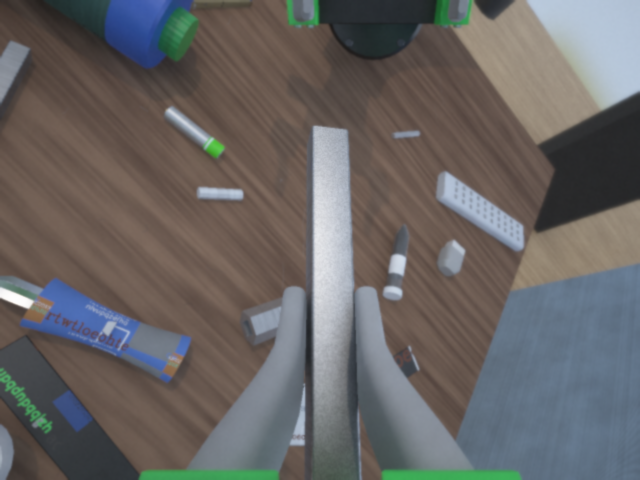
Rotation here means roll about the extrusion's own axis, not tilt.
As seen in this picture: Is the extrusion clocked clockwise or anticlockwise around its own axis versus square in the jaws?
clockwise
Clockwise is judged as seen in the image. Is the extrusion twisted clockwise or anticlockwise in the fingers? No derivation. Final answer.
clockwise
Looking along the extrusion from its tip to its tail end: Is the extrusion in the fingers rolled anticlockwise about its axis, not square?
yes
